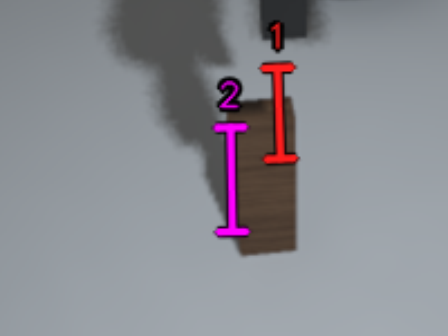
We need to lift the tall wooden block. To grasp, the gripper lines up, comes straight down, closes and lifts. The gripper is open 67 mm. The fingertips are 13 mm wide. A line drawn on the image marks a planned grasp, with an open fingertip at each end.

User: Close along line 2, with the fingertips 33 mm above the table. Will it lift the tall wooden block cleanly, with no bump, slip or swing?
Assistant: Yes
